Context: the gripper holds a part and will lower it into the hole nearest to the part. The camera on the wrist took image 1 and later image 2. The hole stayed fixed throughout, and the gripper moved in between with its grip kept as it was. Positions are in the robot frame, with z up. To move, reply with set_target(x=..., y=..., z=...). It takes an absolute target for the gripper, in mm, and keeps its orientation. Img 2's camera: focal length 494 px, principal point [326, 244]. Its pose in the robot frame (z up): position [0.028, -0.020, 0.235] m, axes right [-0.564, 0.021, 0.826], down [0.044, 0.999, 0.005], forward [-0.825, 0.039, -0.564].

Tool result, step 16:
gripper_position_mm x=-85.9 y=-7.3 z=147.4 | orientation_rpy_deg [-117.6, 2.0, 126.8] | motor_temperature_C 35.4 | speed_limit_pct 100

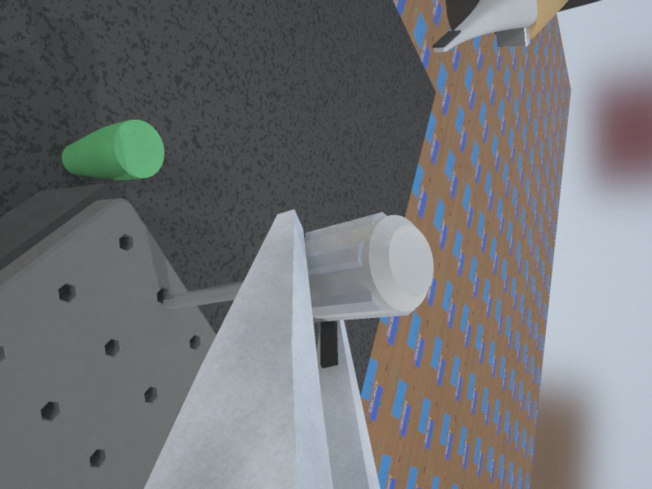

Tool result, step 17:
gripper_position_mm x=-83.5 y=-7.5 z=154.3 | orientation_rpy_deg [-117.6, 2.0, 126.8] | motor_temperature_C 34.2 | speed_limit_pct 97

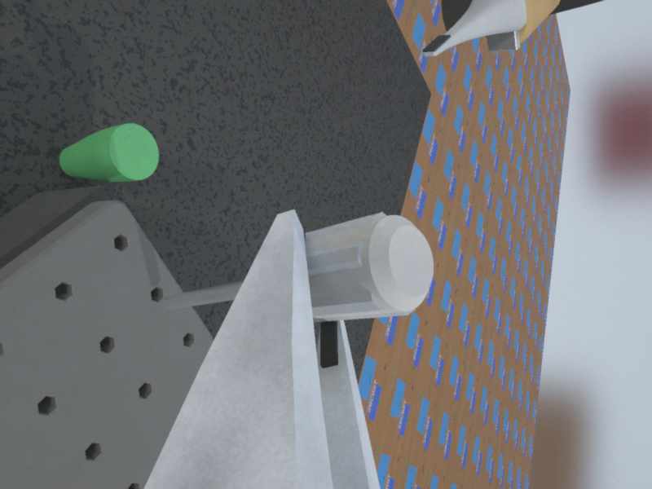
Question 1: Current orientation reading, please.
[-117.6, 2.0, 126.8]
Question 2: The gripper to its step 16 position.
set_target(x=-85.9, y=-7.3, z=147.4)
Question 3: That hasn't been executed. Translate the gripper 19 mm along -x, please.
set_target(x=-102.5, y=-7.5, z=154.3)
